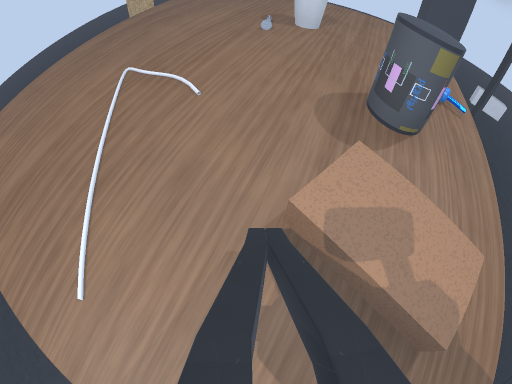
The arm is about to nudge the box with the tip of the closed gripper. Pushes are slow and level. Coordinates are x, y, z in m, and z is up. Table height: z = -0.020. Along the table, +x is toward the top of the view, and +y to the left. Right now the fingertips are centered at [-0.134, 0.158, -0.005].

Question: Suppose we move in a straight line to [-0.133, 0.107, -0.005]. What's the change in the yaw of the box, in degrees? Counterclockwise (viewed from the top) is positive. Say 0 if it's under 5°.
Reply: -14

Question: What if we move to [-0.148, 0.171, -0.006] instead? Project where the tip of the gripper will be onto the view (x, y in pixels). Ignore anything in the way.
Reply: [241, 260]

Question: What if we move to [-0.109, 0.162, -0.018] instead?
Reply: [257, 210]
